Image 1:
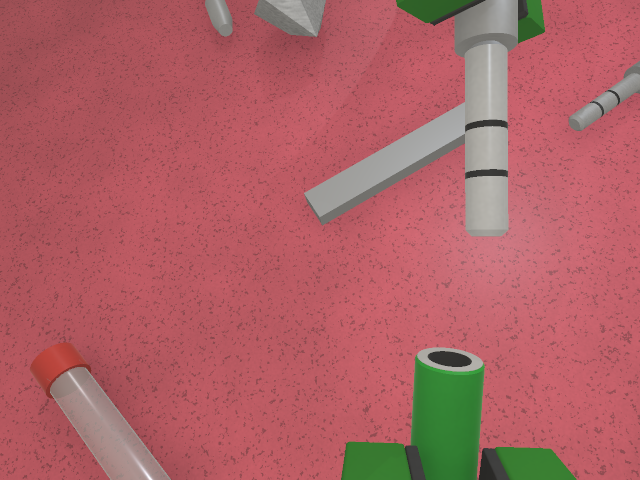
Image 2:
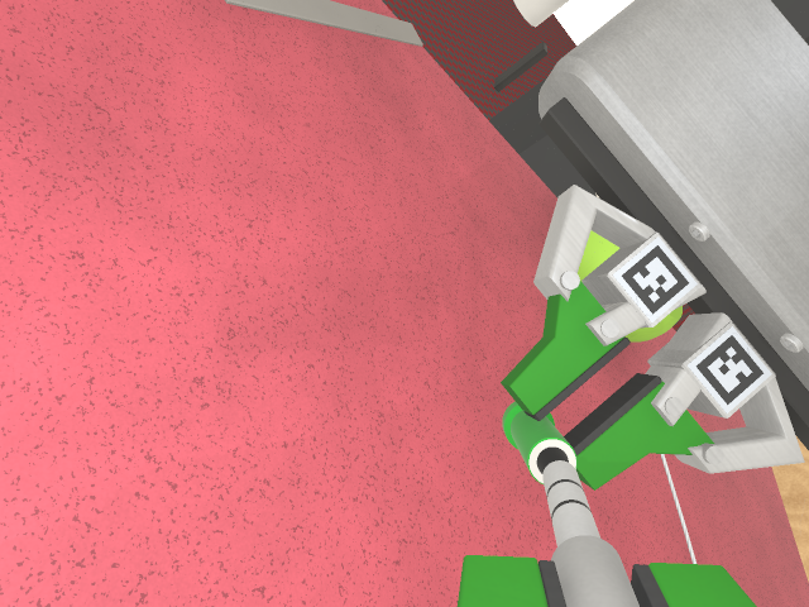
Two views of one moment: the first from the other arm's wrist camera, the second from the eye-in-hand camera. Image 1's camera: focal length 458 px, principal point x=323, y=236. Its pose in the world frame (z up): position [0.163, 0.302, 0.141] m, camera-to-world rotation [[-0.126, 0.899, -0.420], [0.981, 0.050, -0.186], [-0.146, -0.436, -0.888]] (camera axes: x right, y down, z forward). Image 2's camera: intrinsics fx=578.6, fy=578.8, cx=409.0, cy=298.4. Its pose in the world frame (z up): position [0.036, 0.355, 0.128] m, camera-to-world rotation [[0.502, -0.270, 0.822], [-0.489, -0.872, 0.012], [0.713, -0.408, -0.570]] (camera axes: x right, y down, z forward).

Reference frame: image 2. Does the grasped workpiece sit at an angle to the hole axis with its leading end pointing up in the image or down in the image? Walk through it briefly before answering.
Leading end at x=559, y=474
30 mm back along its center line: x=586, y=568
If it were straight, that would be at x=605, y=546
The difference has a component of 23.5 px down in the image
At about 7.4 px/mm, that's 23.5 / 7.4 = 3.2 mm
Its tail end leans asin(3.2 / 30) = 6° that way, so its leading end points up in the image
Final answer: Up
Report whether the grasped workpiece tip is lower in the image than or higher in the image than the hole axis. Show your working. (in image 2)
Leading end at x=559, y=474, hole at x=552, y=462
Gap along the axis ≈ 20.2 mm
Pushed straight in, it lands at x=540, y=445
Its miss has a component of 16.6 px up in the image
Scale that way ≈ 4.52 px/mm
Offset = 16.6 / 4.52 = 3.7 mm
Final answer: Higher
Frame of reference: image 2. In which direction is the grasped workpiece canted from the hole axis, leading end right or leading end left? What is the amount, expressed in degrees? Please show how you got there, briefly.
Leading end at x=559, y=474
30 mm back along its center line: x=586, y=568
If it were straight, that would be at x=605, y=546
The difference has a component of 19.0 px left
At about 7.57 px/mm, that's 19.0 / 7.57 = 2.5 mm
Its tail end leans asin(2.5 / 30) = 5° that way, so its leading end points right
Final answer: Right, 5°
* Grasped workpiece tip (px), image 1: x=486, y=236
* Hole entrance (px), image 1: x=449, y=358
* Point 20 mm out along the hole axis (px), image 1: x=457, y=236
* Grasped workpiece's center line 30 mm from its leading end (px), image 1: x=485, y=46
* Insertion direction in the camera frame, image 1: [-0.03, 0.99, 0.11]
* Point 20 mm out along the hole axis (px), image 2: x=573, y=494
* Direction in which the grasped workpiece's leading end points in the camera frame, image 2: [0.14, -0.12, 0.98]
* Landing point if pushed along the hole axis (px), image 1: x=477, y=360
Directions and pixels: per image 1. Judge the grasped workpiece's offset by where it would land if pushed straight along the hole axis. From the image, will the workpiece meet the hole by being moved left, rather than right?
Yes
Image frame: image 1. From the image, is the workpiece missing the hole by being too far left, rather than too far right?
No
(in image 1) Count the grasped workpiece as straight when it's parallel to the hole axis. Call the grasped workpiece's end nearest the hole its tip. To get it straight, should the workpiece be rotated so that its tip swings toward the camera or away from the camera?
Away from the camera
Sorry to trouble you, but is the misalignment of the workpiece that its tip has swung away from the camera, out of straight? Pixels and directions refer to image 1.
No
